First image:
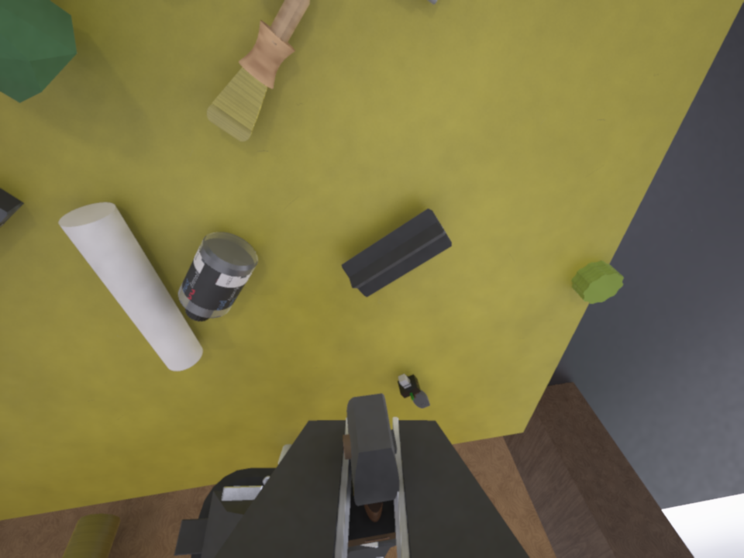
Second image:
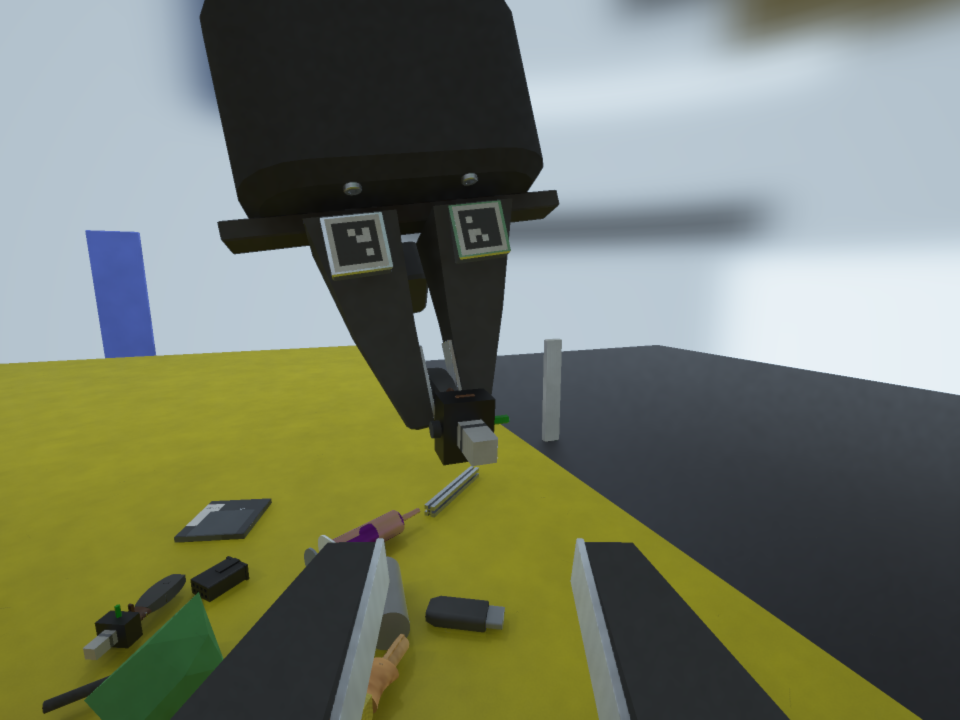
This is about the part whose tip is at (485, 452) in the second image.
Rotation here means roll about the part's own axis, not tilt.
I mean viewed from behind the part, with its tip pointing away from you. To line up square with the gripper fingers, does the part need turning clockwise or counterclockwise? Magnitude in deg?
8° clockwise

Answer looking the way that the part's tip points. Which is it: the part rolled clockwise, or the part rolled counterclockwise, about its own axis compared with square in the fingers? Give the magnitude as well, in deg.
8° counterclockwise

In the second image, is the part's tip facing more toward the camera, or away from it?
toward

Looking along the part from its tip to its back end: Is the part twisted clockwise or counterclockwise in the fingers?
clockwise
